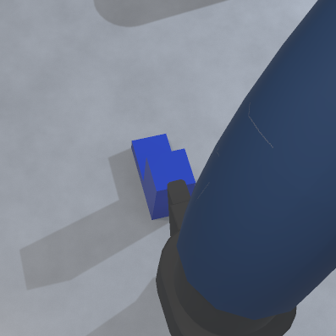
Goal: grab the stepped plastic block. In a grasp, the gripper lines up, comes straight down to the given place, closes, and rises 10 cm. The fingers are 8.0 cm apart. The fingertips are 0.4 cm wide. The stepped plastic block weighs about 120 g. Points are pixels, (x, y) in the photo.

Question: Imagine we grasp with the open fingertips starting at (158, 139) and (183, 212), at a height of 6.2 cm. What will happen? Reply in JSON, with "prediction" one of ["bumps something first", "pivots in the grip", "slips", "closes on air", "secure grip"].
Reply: {"prediction": "secure grip"}
